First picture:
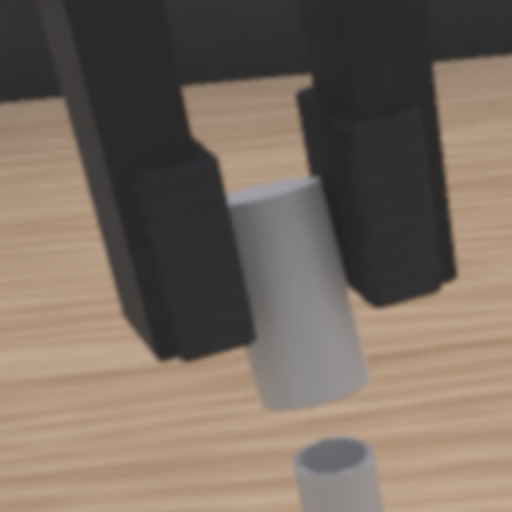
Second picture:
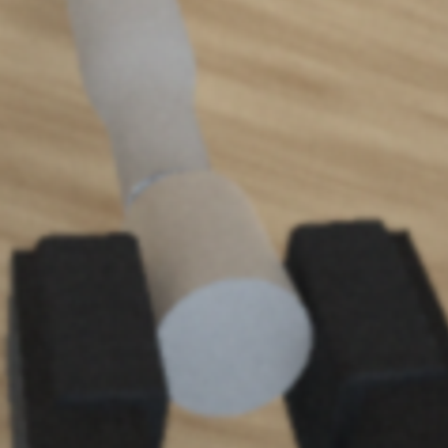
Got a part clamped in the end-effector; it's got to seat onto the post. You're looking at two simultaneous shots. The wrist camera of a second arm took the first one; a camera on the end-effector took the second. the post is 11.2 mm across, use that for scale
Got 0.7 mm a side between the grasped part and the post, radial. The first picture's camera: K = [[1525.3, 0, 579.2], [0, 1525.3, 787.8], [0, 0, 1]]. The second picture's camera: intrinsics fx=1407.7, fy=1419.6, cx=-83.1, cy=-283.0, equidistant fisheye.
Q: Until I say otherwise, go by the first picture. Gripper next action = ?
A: Tilt the part's rear end 5 degrees right and 13 degrees to the near side, pivoting on its leading end. Move the part 0.6 mm right and 2.9 mm to the near side. Then slide it straight on.
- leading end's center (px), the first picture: [316, 392]
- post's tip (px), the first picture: [333, 455]
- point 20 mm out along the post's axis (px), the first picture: [306, 316]
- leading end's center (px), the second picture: [188, 232]
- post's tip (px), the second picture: [172, 208]
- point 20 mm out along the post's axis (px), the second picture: [201, 324]
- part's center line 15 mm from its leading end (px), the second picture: [211, 295]
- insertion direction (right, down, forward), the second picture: [0.00, -0.32, 0.95]
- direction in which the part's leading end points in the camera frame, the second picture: [0.02, -0.09, 1.00]
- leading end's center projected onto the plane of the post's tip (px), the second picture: [176, 188]
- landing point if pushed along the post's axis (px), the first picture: [326, 446]

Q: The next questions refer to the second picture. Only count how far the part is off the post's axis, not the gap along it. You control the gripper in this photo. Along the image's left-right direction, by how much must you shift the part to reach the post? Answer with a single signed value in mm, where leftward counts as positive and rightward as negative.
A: +1.0 mm

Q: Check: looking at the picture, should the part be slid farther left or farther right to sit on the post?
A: Farther left

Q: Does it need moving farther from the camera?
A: Yes.
